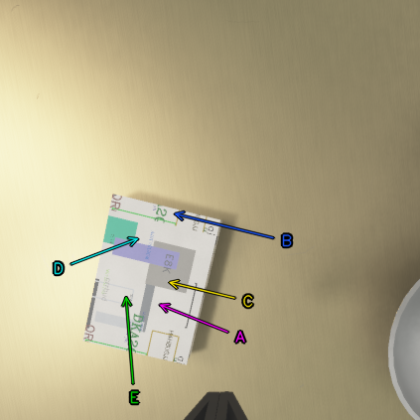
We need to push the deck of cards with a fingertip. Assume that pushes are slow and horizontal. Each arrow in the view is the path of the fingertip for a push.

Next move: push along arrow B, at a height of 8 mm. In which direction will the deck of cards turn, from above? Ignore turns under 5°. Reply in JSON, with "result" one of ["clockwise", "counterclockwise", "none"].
{"result": "counterclockwise"}
